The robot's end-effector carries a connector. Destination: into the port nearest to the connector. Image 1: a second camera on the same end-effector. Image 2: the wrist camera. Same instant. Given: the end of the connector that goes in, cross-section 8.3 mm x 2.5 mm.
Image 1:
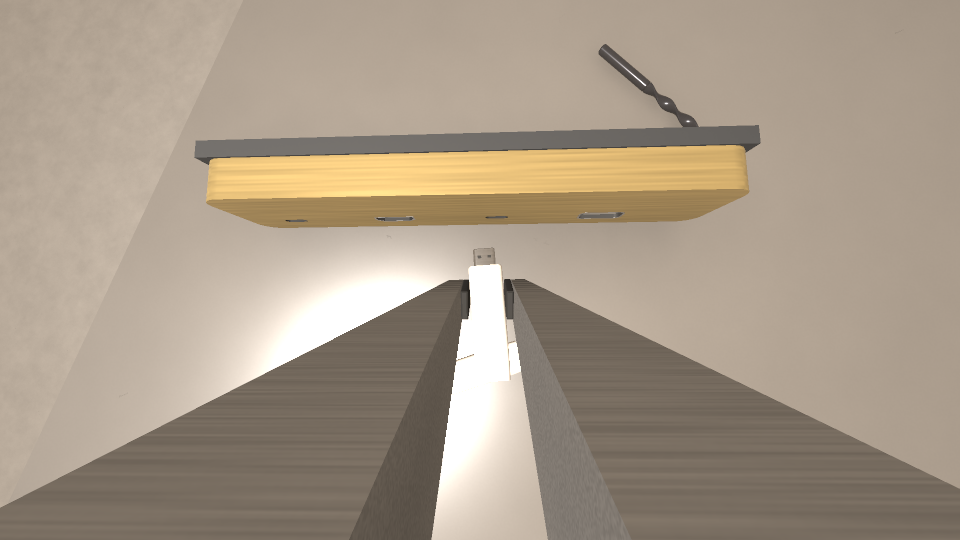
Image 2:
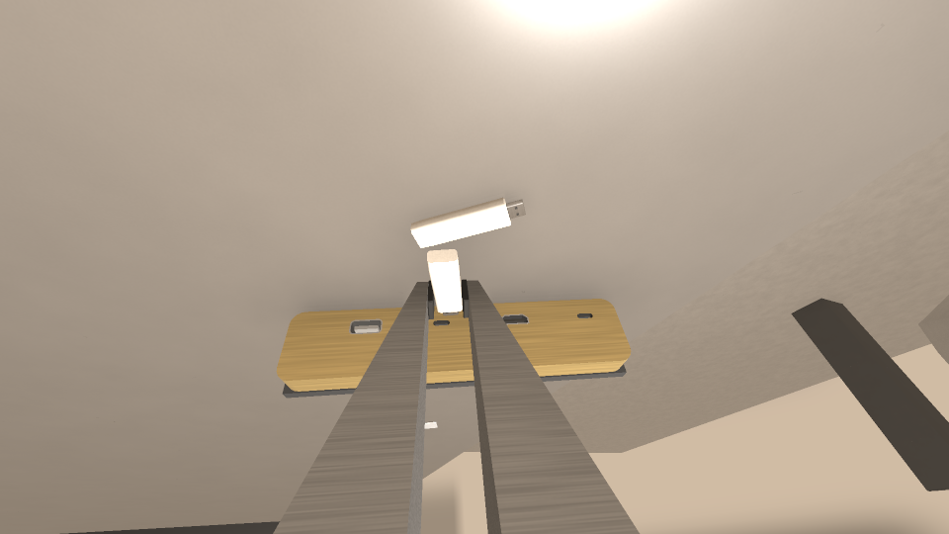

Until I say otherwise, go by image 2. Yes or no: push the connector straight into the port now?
No. Swing the connector's back end 3.8 degrees to the right and 4.0 degrees away from the viewer, pivoting on its tip. Shift the connector 5 mm to the left and 2 mm away from the viewer. Then slide it straight in.
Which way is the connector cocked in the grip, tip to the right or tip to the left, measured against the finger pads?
Right
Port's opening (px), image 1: (496, 217)
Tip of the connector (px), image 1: (483, 248)
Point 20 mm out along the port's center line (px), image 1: (497, 267)
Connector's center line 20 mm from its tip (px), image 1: (487, 300)
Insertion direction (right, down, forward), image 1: [-0.01, -0.99, 0.12]
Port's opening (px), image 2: (441, 322)
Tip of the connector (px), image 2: (450, 313)
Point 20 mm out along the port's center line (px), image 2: (440, 302)
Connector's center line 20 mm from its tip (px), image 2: (447, 293)
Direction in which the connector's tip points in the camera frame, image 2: [0.02, 0.57, 0.82]
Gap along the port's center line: 13 mm
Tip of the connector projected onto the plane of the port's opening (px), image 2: (451, 326)
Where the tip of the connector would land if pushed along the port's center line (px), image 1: (483, 215)
